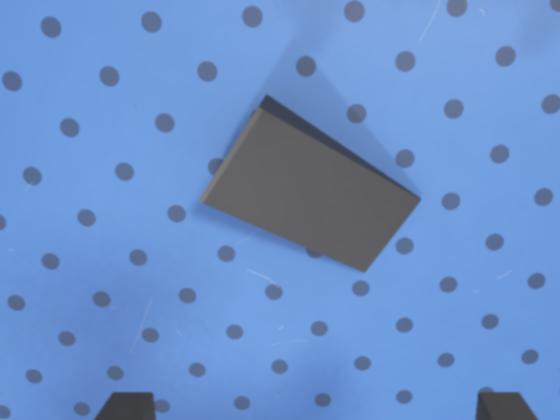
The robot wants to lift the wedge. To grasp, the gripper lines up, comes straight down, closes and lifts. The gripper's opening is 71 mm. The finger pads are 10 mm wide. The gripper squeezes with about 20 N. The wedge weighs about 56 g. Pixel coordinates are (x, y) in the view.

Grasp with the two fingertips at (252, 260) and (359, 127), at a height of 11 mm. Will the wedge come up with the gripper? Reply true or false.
true
